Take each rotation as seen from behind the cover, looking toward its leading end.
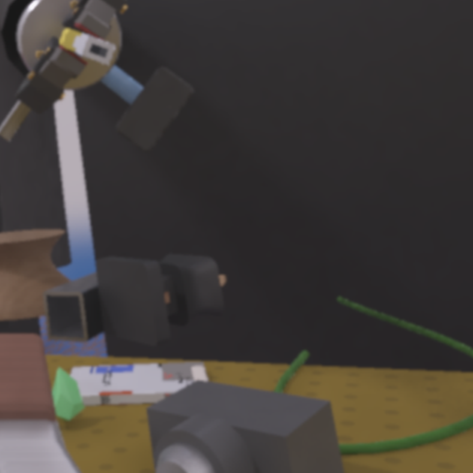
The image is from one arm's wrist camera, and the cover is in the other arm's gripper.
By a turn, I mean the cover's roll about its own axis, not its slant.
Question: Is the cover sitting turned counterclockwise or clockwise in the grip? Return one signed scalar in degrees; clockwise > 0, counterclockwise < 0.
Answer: +15
